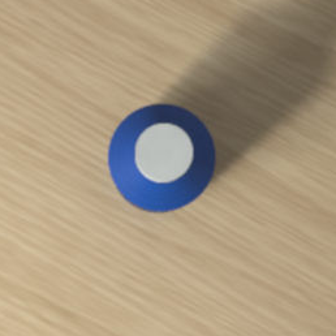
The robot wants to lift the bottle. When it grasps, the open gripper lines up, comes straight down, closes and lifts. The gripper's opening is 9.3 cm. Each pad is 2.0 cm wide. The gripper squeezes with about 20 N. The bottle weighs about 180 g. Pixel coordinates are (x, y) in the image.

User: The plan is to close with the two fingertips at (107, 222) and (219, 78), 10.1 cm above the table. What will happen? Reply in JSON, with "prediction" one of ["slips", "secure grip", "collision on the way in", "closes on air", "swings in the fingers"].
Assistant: {"prediction": "secure grip"}
